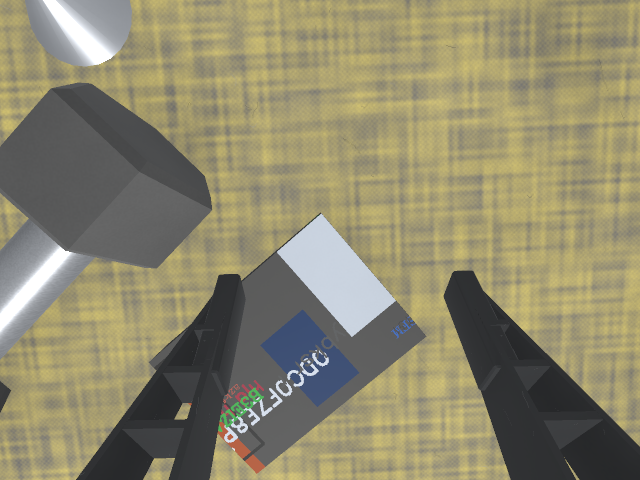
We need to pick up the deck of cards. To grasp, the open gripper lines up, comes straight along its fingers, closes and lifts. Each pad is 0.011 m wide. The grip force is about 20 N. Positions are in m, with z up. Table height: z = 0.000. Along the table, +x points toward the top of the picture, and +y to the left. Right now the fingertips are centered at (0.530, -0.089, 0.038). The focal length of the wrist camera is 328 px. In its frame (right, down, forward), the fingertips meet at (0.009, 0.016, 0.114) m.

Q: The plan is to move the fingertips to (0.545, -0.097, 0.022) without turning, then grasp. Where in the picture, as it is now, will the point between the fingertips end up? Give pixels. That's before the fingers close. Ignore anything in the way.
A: (362, 236)

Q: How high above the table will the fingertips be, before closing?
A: 0.022 m

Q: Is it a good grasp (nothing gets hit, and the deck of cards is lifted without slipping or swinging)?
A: No.
